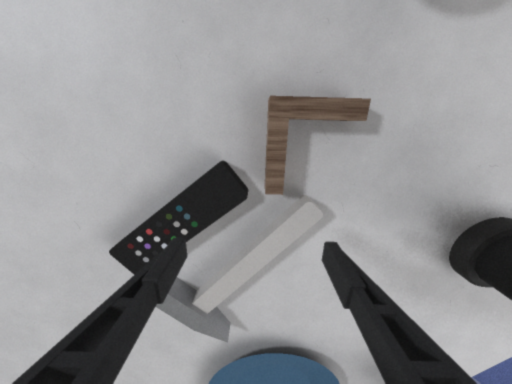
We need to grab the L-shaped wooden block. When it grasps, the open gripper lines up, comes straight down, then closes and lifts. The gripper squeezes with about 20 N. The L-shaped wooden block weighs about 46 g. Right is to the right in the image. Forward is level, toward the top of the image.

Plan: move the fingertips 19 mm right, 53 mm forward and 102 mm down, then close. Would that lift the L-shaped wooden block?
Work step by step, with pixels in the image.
Open fingertips: (241, 127) and (314, 129)
Their height above the table: 31 mm
Way in: clear.
Between the pads: nothing. They close 3 mm short of it.
Answer: No.

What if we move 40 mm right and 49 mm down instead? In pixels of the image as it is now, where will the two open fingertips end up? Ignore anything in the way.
(266, 206) and (357, 208)

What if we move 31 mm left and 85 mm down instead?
(185, 189) and (257, 191)

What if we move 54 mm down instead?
(212, 203) and (299, 205)

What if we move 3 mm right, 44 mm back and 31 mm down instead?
(213, 273) and (306, 276)
